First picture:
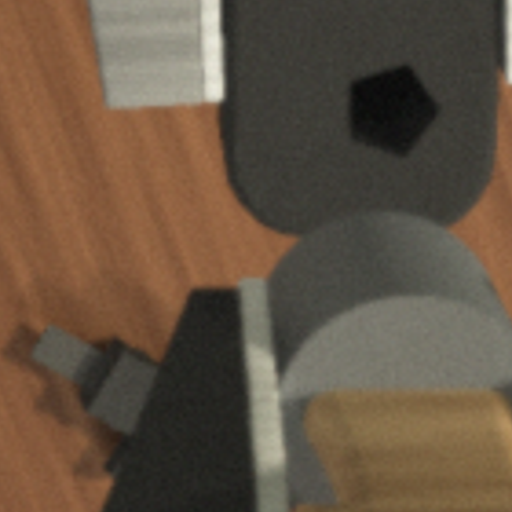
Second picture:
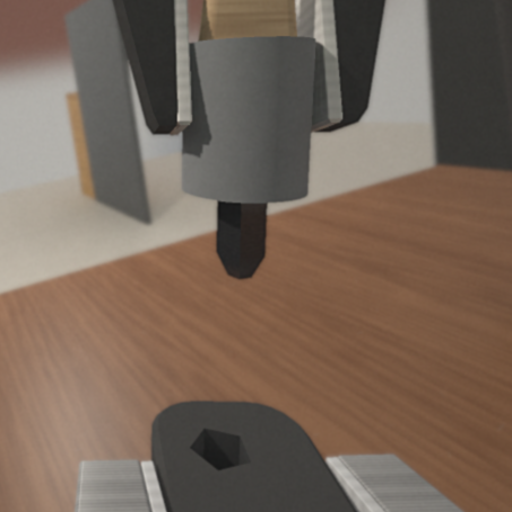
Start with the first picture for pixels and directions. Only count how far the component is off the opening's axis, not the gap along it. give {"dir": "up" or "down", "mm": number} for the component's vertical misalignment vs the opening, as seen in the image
{"dir": "down", "mm": 7.9}
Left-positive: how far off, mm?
4.3 mm
